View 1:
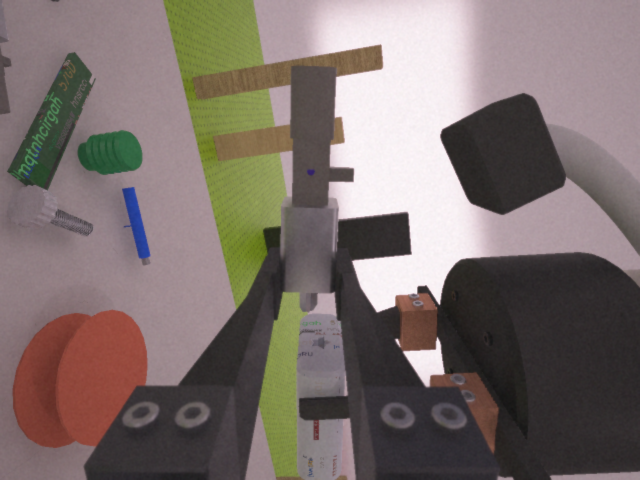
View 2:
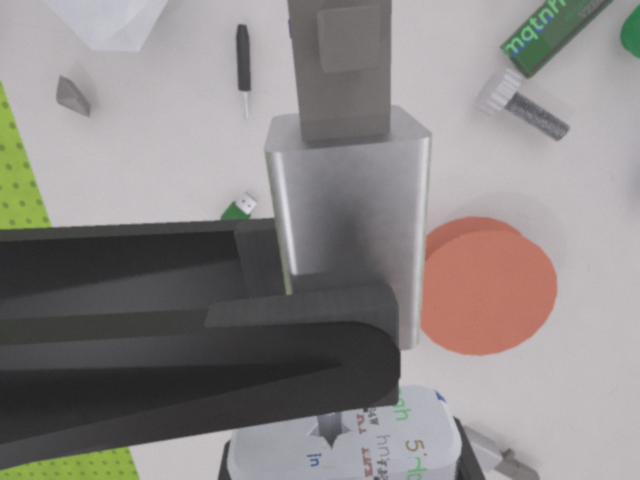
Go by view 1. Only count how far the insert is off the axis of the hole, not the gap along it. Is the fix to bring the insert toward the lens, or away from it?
Toward the lens, 6.0 mm.

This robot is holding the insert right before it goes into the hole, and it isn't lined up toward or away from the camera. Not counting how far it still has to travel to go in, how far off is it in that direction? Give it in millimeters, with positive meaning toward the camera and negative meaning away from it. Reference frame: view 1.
-6.0 mm

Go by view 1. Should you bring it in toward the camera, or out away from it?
In toward the camera

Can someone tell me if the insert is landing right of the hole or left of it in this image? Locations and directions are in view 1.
It's landing left of it.

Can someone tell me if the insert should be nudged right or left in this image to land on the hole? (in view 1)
It should be nudged right.
